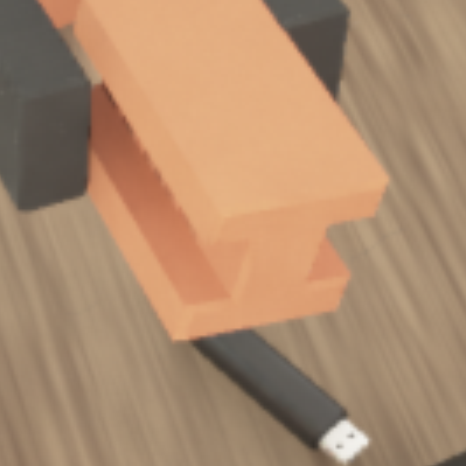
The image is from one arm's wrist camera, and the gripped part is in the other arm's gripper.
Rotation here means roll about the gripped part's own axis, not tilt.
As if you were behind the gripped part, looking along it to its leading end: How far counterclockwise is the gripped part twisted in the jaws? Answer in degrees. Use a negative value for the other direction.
9

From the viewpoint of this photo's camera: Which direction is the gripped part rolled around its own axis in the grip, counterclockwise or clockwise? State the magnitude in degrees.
9° clockwise

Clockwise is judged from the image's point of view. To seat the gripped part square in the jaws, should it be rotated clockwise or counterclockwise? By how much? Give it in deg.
9° counterclockwise
